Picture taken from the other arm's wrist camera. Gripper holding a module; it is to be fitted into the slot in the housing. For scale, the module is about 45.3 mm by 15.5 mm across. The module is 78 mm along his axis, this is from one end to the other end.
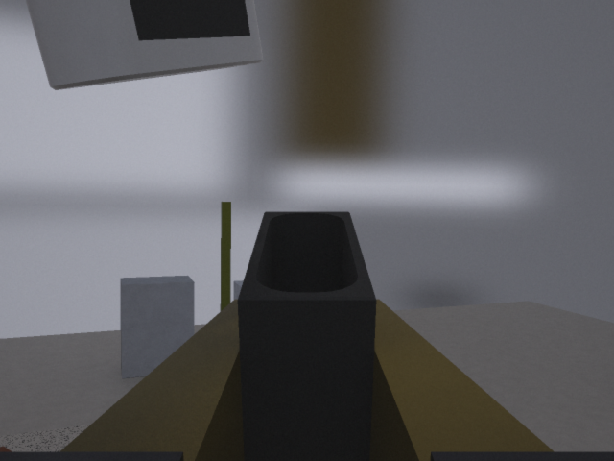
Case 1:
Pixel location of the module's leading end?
(173, 74)

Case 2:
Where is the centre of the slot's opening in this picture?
(306, 244)

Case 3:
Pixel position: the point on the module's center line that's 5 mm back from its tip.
(167, 44)

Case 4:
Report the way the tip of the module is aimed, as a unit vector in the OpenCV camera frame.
[0.14, 0.94, 0.31]

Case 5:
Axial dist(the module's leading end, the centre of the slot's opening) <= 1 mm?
No

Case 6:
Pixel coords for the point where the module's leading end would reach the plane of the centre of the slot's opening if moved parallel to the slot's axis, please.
(186, 244)

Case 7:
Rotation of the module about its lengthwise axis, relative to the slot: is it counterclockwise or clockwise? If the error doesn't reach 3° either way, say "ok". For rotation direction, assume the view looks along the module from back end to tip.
Clockwise

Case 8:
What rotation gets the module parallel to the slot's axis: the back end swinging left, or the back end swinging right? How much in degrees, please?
8° right
